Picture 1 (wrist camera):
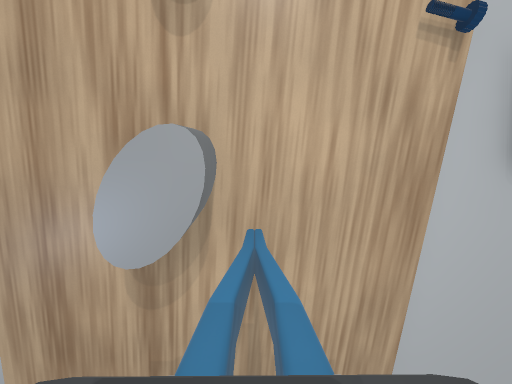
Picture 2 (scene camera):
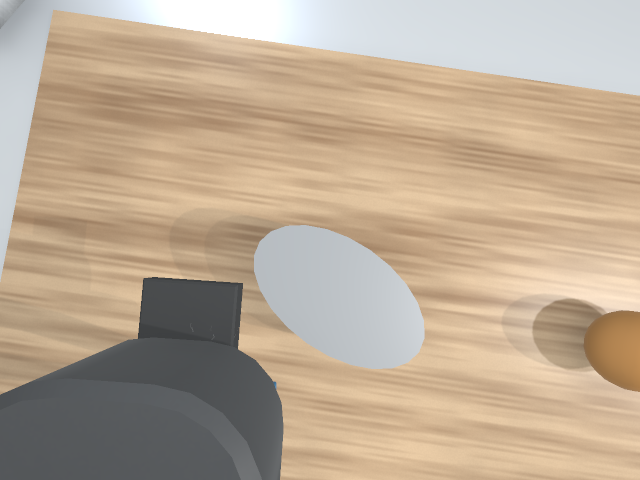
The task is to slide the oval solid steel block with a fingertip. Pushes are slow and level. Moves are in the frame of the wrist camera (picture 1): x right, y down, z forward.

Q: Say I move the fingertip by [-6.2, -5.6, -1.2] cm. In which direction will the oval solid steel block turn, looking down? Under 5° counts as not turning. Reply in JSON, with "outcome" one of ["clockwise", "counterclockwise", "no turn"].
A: {"outcome": "counterclockwise"}

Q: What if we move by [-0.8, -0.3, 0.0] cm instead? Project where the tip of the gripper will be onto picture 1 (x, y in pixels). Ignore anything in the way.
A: [242, 238]

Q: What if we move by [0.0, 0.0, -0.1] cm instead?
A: [254, 242]
